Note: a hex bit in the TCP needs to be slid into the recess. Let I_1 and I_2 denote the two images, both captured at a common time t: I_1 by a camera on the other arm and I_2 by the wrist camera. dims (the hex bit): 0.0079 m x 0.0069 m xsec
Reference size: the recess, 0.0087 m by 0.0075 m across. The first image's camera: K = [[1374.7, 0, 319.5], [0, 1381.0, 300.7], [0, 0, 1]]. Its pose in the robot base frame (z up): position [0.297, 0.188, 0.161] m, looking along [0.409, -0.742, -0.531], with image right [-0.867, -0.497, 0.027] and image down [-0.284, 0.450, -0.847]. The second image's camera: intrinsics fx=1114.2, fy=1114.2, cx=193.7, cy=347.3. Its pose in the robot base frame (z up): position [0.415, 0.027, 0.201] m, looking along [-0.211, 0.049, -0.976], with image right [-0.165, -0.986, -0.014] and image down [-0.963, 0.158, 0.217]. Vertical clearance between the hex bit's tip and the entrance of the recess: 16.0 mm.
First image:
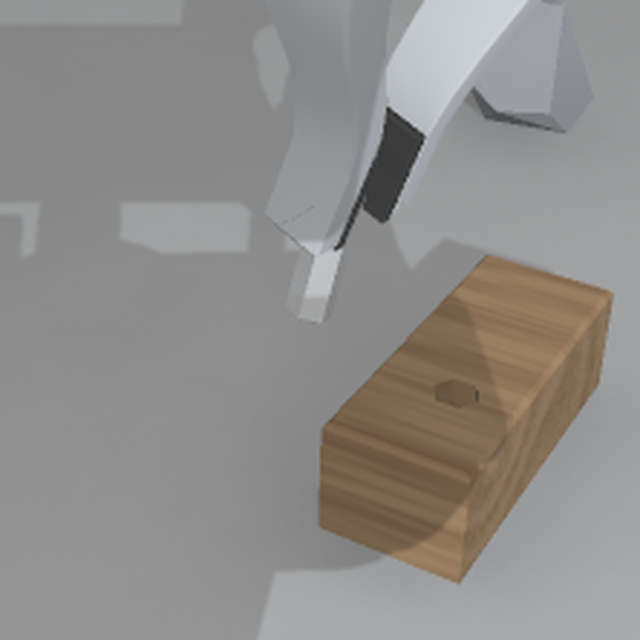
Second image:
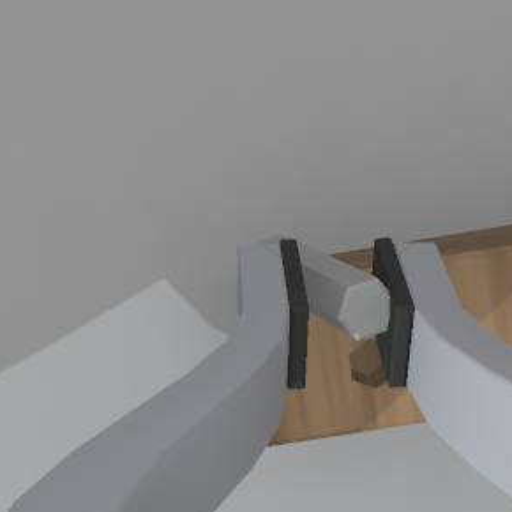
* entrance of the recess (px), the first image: (456,393)
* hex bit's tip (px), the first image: (307,315)
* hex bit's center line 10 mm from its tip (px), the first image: (322,259)
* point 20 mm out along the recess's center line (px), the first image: (466,294)
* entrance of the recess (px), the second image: (373,363)
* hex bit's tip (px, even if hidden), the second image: (273,259)
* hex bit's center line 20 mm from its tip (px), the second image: (327,288)
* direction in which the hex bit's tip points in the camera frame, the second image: [-0.28, -0.26, 0.92]
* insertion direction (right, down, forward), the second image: [0.01, -0.22, 0.98]
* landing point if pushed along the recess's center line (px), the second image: (268,245)
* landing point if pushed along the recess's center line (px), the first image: (305,394)
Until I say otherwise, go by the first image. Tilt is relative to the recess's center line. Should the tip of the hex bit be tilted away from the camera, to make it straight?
Yes
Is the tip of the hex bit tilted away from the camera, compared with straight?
No
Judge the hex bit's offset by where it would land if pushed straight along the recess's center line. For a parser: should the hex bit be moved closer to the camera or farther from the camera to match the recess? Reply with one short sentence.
It should be moved farther from the camera.
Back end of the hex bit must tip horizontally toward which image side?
Left
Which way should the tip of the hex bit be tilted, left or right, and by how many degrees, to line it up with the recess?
Right, 12 degrees
